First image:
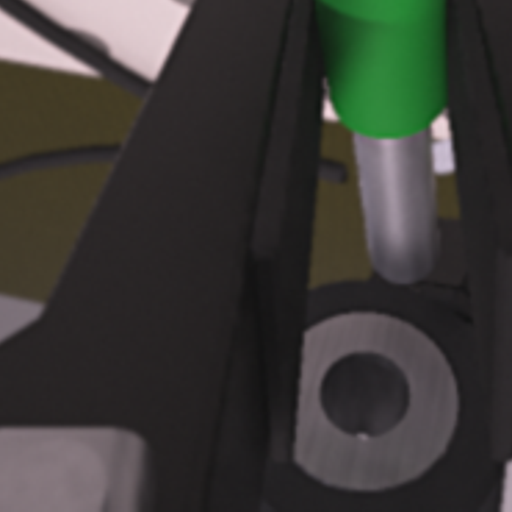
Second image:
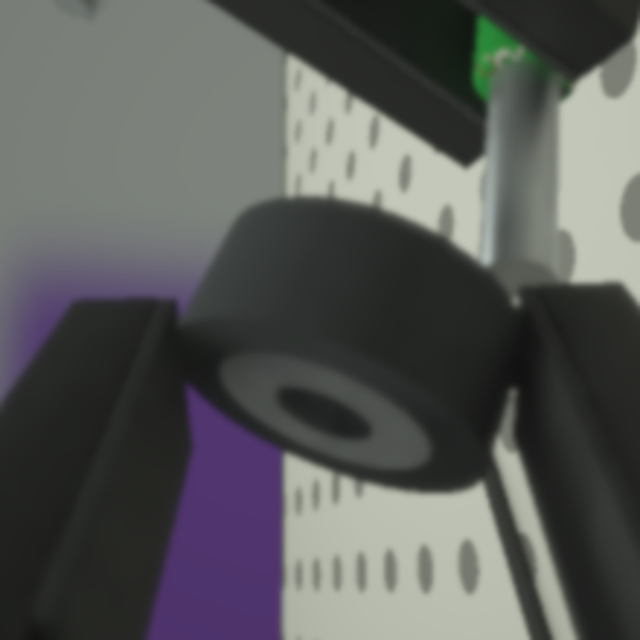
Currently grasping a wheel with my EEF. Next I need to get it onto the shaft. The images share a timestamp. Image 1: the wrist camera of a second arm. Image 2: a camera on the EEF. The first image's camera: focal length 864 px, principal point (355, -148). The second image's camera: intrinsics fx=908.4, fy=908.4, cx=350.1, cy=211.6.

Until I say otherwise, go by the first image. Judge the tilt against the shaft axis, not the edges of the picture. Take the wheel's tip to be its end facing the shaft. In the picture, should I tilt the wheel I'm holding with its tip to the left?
Yes

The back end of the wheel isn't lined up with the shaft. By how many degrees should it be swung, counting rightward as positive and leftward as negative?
+6.4°

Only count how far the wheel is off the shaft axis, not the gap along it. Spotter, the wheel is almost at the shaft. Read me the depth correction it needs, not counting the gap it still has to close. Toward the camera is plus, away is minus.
-11.9 mm

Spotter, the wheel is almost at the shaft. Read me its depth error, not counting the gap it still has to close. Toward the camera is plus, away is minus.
+11.9 mm

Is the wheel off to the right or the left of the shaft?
It's off to the left.

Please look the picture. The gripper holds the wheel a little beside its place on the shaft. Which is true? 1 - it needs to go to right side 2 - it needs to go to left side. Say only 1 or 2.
1

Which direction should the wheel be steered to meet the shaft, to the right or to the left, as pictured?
It should be steered to the right.

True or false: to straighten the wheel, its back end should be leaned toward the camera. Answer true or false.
false

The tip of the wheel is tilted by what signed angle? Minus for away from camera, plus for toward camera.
-11.5°
